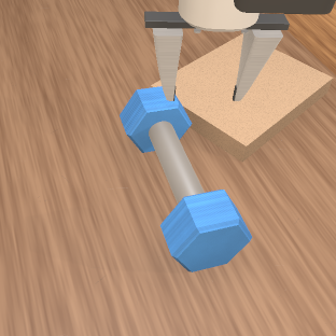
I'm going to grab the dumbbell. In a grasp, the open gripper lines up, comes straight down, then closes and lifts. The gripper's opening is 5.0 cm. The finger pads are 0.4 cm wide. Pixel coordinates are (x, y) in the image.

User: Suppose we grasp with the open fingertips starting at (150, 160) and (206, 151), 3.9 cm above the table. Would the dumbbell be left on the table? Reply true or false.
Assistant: true
